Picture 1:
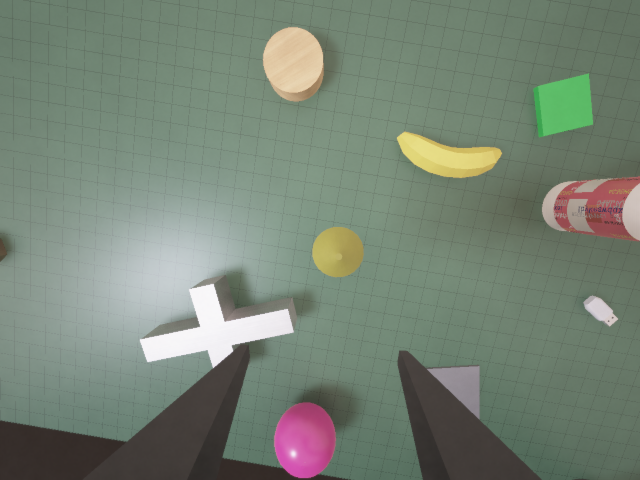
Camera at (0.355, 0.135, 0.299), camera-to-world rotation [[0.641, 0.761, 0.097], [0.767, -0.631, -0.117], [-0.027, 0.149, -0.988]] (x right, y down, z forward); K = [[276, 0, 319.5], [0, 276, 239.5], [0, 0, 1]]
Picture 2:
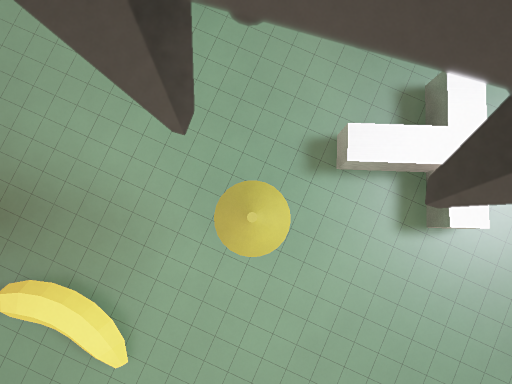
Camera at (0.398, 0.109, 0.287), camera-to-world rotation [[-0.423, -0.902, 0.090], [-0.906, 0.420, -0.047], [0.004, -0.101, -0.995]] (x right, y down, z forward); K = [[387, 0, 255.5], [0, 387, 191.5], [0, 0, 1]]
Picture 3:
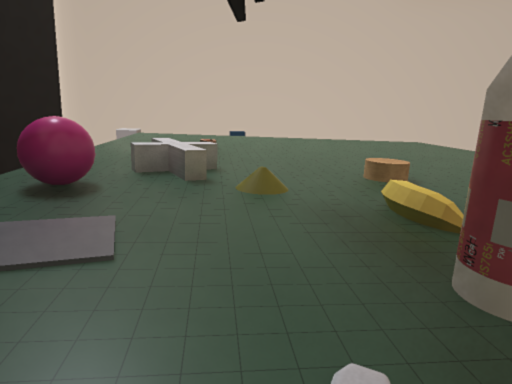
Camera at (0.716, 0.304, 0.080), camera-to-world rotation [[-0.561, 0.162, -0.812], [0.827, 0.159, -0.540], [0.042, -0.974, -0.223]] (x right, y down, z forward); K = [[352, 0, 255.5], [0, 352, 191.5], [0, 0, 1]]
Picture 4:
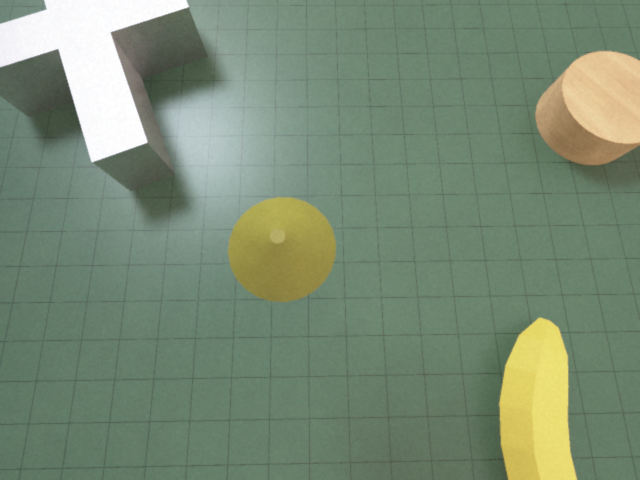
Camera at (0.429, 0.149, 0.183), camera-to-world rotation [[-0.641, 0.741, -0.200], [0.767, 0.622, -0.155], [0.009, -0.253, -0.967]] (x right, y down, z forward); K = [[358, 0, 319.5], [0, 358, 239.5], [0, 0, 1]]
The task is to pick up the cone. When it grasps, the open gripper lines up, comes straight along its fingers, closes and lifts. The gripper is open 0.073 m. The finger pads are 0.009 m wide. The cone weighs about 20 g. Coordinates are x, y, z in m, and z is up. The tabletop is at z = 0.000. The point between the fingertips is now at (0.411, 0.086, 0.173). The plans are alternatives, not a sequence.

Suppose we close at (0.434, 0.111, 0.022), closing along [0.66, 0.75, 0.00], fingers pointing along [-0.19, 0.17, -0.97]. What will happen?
The fingers miss it, and close on air.

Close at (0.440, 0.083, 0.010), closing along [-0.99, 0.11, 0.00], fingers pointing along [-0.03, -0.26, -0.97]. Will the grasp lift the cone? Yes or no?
No

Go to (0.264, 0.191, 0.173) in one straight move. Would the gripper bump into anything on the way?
No.
